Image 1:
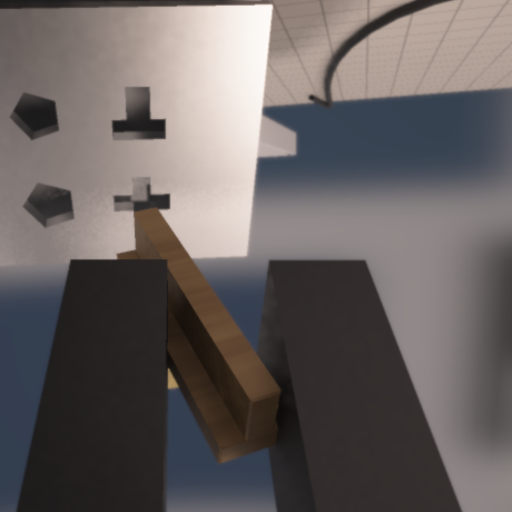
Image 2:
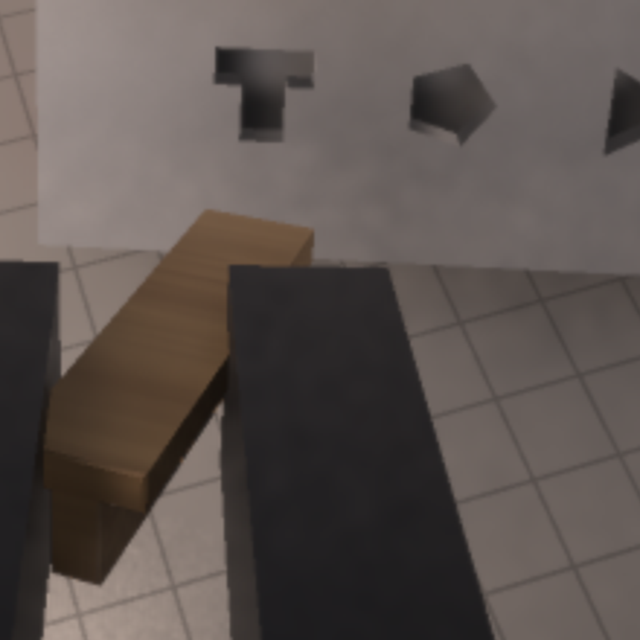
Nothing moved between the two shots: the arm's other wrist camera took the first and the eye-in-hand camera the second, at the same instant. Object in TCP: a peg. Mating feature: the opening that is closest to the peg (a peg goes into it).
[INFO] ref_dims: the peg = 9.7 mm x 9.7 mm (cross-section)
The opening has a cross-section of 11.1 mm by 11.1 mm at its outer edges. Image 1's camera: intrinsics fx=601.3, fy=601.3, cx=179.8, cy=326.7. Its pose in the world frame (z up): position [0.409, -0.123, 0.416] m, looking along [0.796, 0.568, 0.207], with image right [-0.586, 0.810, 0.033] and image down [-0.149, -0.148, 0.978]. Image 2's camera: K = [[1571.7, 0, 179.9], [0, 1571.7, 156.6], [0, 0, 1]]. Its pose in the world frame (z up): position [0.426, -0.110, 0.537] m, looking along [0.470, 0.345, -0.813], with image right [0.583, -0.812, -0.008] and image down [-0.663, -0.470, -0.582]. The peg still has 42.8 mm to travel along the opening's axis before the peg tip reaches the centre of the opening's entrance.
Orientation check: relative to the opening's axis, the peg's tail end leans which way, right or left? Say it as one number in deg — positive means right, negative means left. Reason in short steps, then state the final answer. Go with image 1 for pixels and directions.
Tip at (145, 236)
30 mm back along its center line: (228, 371)
If it were straight, that would be at (154, 383)
The difference has a component of 75.3 px right
At about 8.53 px/mm, that's 75.3 / 8.53 = 8.8 mm
Its tail end leans asin(8.8 / 30) = 17° that way, so its tip points left
So: 17
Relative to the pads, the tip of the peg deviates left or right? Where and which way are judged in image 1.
left
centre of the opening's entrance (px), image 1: (138, 114)
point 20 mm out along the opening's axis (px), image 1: (141, 160)
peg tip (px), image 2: (257, 268)
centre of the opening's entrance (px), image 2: (263, 96)
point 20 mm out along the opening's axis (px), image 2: (261, 168)
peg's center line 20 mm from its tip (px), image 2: (175, 381)
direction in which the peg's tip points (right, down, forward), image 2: [0.35, -0.36, 0.86]
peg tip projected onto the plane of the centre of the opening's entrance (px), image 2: (263, 90)
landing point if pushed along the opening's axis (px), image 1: (138, 117)
